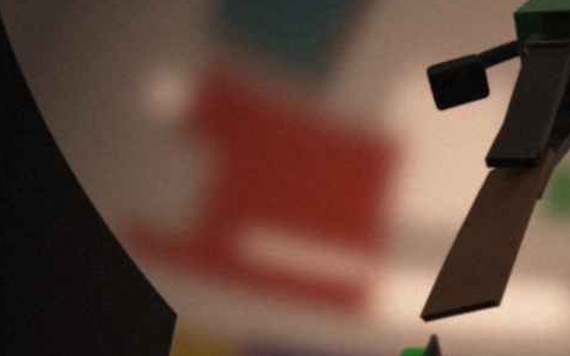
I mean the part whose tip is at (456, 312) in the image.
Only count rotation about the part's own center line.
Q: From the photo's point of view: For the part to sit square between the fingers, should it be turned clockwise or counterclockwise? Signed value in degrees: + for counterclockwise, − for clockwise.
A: -22
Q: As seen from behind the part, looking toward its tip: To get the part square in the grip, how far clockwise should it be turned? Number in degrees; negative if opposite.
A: -22
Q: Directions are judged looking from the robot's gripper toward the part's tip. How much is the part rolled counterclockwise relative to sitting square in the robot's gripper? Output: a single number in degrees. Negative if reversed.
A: -22
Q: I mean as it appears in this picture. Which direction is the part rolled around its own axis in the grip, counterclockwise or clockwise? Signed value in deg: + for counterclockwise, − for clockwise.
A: 22
